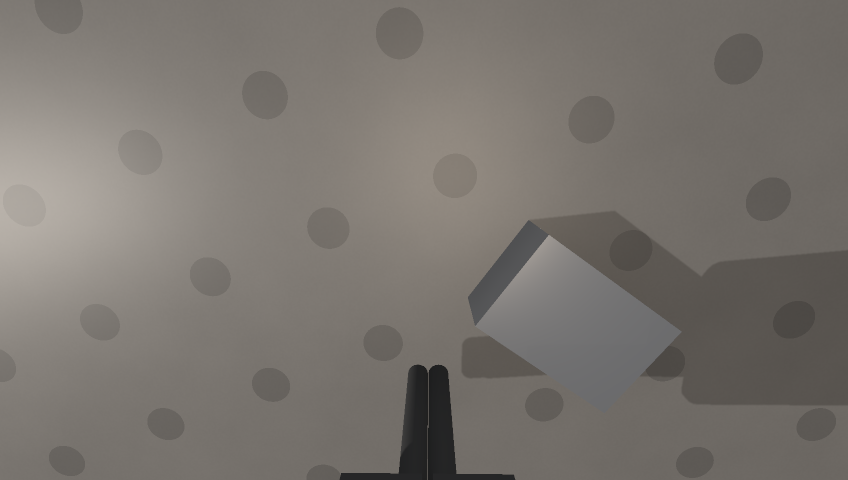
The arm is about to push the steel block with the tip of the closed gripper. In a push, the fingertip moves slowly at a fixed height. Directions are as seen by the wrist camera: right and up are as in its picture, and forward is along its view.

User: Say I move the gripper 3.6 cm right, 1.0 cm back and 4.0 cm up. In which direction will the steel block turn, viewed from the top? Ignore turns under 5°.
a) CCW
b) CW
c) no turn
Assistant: b

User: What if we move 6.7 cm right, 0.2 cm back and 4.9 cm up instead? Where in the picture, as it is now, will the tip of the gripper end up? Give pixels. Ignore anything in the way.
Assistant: (638, 234)

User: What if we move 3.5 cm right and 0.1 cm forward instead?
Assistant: (536, 384)

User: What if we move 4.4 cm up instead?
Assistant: (428, 249)

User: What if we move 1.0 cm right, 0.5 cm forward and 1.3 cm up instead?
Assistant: (457, 340)

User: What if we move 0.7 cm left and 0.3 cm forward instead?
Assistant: (406, 381)

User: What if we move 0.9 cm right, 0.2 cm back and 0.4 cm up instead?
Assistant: (455, 374)
